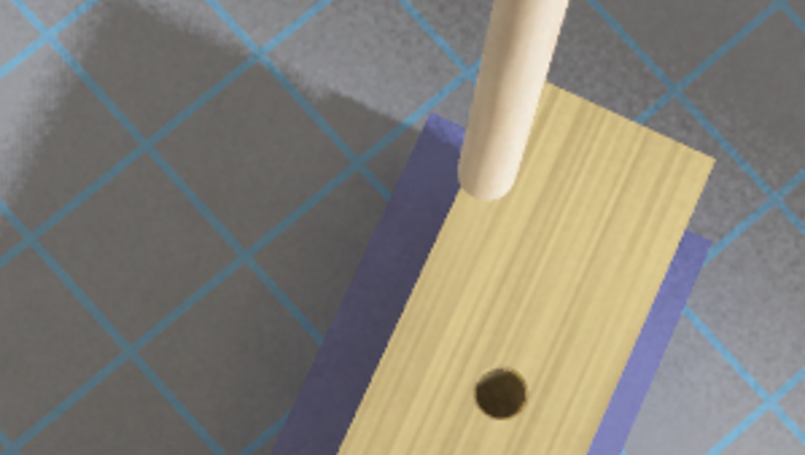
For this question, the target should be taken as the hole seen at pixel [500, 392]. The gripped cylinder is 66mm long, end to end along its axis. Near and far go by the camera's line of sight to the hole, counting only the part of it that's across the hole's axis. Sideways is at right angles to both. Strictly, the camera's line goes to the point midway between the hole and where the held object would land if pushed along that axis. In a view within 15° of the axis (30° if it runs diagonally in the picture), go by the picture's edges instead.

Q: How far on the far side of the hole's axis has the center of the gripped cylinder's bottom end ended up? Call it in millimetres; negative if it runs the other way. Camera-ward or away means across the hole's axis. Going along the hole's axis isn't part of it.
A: 3.3

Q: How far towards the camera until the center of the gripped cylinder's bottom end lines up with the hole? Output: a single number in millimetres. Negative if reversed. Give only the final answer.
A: 3.3

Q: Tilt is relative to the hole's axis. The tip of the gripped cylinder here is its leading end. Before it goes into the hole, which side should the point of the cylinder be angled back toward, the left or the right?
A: It should be angled back toward the left.

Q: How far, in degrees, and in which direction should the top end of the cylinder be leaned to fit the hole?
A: 4° to the right

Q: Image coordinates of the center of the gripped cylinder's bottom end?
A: [486, 172]

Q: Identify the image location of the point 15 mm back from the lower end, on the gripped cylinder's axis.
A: [506, 95]

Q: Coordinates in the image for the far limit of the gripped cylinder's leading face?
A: [500, 148]

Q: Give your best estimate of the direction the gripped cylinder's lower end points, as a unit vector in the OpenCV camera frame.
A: [0.00, 0.17, 0.99]

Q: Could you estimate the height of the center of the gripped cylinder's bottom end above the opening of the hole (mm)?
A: 36.6

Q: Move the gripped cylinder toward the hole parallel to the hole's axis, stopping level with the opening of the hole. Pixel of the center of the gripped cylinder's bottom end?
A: [423, 310]

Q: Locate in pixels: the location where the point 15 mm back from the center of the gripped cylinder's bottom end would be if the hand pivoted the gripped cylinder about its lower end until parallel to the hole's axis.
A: [521, 96]
